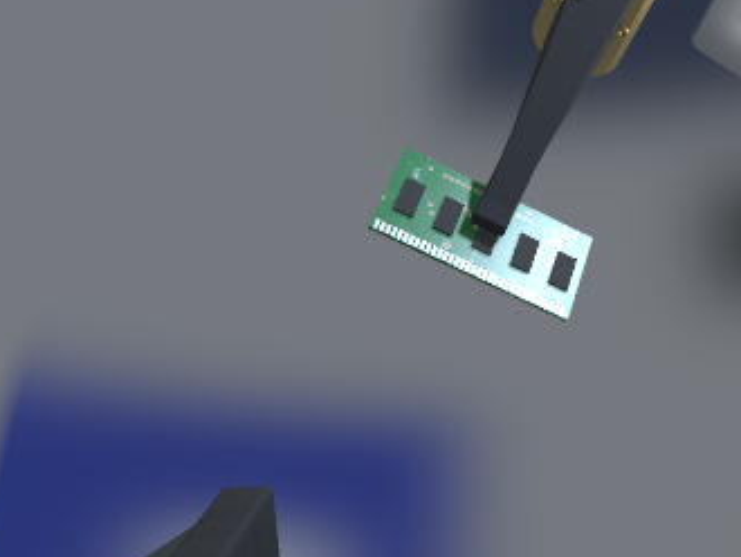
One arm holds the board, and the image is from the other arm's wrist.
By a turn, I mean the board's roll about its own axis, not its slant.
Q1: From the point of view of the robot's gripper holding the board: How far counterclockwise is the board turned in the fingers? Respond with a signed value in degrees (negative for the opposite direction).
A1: 5
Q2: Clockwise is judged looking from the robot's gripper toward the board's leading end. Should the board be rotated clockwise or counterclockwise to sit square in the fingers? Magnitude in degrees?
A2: clockwise, 5°
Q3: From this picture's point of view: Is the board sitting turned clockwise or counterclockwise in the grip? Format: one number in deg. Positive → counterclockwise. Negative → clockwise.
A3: -5
